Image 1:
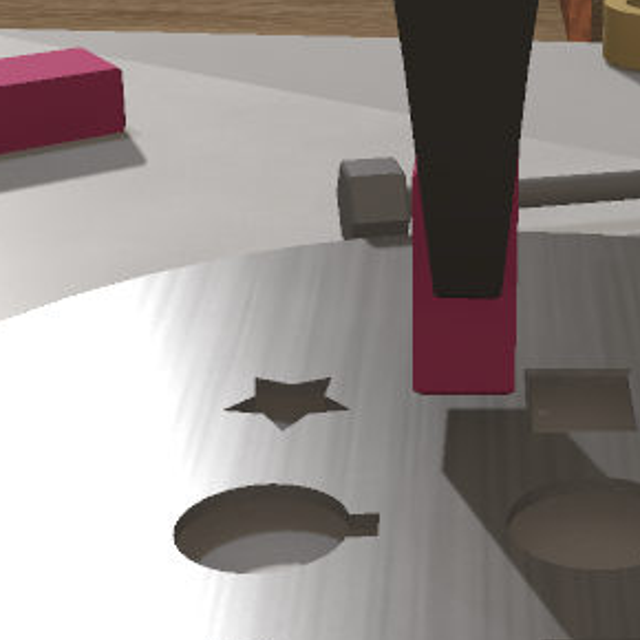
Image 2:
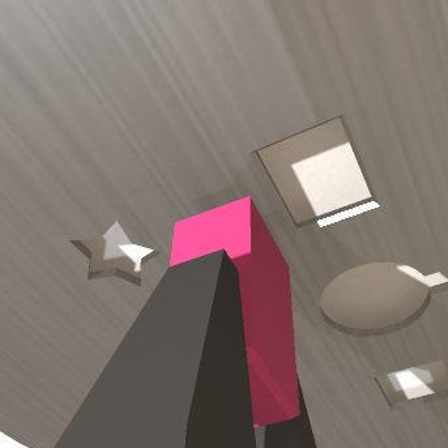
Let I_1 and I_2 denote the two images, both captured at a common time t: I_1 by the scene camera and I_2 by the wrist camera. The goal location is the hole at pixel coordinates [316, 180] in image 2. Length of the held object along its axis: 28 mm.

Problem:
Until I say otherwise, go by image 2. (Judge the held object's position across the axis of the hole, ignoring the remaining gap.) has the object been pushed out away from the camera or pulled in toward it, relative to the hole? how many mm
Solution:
pushed out away from the camera, 6.7 mm

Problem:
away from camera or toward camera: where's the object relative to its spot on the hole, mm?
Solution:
away from camera, 6.7 mm

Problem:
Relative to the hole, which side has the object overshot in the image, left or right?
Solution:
Left

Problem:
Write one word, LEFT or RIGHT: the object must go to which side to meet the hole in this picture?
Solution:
RIGHT

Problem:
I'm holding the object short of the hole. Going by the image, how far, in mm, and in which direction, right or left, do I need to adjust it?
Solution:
12.8 mm, right

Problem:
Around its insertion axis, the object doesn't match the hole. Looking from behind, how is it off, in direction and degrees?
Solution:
Clockwise by 2°

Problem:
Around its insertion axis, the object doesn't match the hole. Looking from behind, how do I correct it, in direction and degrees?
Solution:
Counter-clockwise by 2°
